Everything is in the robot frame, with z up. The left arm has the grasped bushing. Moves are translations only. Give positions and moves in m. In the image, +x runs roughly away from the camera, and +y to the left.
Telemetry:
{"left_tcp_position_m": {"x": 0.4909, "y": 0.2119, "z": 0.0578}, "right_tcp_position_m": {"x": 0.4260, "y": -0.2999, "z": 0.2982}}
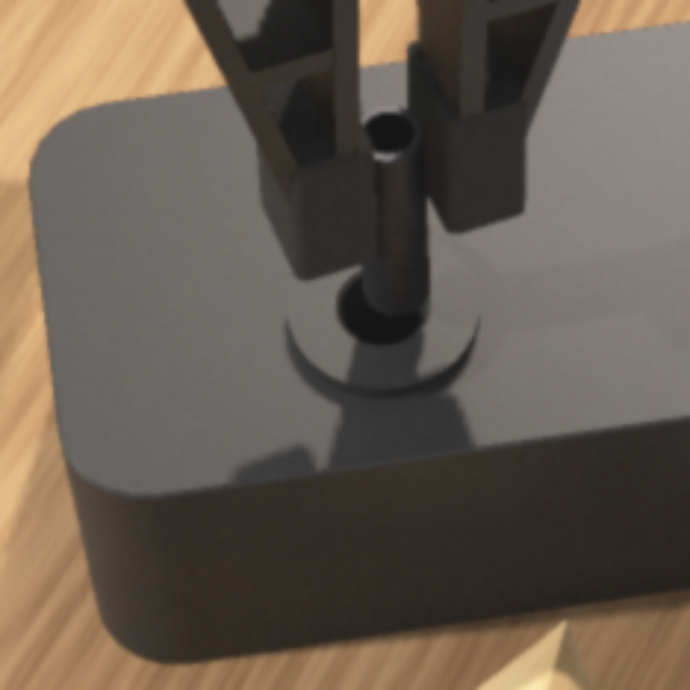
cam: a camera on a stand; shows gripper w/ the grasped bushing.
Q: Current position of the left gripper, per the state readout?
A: {"x": 0.4909, "y": 0.2119, "z": 0.0578}
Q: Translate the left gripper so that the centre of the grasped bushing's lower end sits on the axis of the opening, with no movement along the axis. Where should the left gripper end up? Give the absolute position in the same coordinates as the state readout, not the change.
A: {"x": 0.4913, "y": 0.2133, "z": 0.0578}
